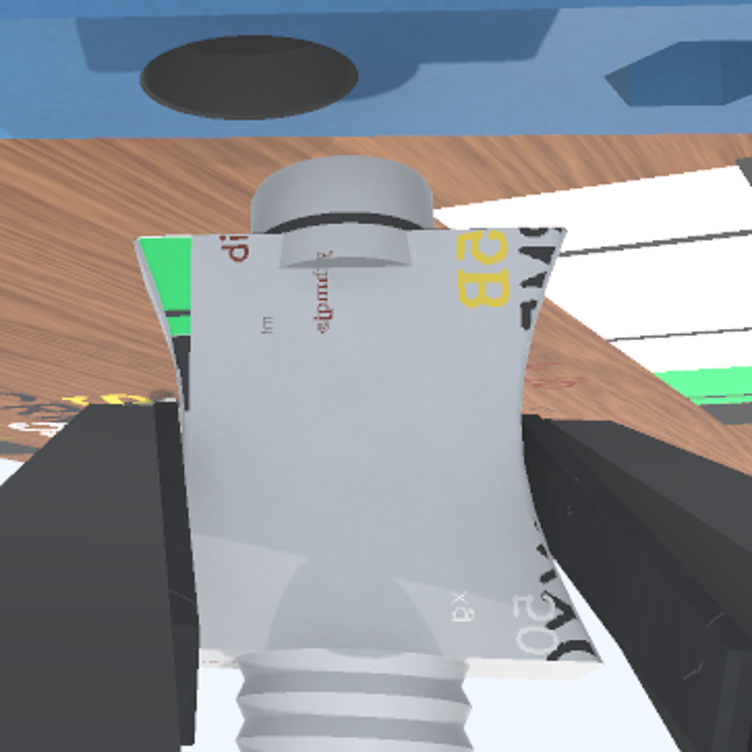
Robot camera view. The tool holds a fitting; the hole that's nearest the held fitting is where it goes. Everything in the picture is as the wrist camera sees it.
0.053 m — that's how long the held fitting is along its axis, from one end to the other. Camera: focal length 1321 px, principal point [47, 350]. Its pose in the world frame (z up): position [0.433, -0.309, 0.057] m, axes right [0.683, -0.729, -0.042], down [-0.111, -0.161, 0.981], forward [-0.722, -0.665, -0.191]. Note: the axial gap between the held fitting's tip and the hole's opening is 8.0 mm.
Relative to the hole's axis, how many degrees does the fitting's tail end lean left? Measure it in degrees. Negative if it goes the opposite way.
-1
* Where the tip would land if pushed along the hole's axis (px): [340, 108]
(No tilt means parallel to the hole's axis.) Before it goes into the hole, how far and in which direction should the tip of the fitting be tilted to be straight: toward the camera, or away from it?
9° toward the camera
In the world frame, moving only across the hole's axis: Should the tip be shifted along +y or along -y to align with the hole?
+y
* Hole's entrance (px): [247, 81]
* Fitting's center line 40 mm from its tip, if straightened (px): [340, 669]
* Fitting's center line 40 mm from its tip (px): [350, 666]
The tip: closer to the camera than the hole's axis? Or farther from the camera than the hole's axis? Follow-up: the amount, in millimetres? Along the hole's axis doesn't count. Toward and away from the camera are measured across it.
Farther, 6.7 mm
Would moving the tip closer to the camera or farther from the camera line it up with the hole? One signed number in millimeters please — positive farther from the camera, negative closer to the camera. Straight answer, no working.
-6.7
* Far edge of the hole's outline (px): [250, 119]
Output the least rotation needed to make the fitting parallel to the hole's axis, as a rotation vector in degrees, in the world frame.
[6, -6, 0]
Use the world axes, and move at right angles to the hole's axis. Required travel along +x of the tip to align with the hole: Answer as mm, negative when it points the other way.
-2.3
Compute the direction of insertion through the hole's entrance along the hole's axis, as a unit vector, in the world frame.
[0.00, 0.00, -1.00]
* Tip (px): [340, 195]
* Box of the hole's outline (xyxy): [143, 37, 354, 118]
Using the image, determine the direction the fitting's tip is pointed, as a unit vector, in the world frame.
[-0.10, -0.11, -0.99]
